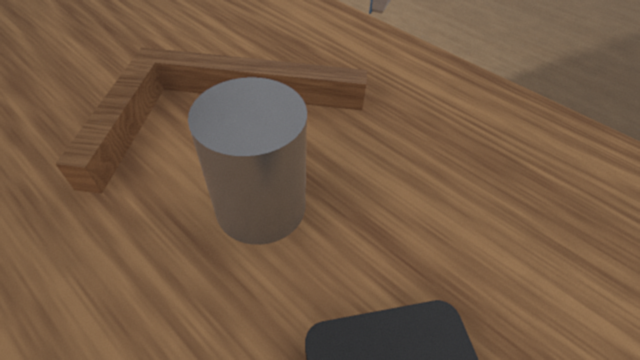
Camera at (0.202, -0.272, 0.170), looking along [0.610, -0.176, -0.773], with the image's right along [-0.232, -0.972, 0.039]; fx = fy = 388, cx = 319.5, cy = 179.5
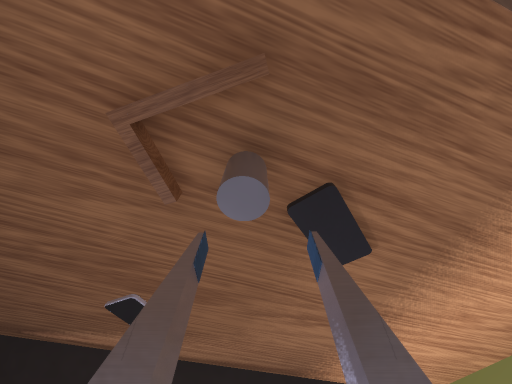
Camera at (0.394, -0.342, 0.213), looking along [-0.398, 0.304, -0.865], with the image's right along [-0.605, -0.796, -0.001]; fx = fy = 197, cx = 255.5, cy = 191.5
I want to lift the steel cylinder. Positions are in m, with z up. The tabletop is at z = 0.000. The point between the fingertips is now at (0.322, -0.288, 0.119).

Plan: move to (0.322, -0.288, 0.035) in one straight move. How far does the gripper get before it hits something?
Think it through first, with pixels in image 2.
Path of the gripper's tip: (257, 239) to (257, 180)
Height above the table: 0.119 m to 0.035 m
After 0.055 m, a finger hits the steel cylinder at (218, 188).
Answer: About 0.055 m

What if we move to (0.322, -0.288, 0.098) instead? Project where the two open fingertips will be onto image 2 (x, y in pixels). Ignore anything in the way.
(213, 220) and (301, 219)

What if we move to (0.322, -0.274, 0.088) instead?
(202, 220) and (284, 219)

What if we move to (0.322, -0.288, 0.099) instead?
(212, 220) and (302, 220)

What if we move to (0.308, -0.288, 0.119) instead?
(221, 251) and (318, 251)
